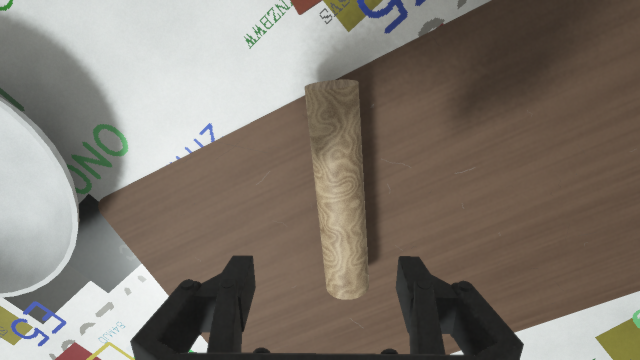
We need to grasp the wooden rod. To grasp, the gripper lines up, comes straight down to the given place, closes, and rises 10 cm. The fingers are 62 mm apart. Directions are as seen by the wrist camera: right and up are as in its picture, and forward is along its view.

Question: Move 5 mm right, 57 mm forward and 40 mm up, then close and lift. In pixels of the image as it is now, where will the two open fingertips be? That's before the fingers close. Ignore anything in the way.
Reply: [280, 180] and [385, 180]

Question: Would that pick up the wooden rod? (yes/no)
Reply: yes

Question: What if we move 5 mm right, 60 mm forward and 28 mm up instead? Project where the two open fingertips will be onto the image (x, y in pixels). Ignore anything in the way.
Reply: [281, 200] and [385, 200]

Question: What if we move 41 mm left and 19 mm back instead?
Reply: [138, 284] and [299, 285]

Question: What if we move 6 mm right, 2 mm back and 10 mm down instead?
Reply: [267, 297] and [411, 298]

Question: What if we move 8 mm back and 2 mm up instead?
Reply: [250, 272] and [400, 273]

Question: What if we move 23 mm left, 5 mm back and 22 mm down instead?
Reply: [198, 327] and [345, 328]
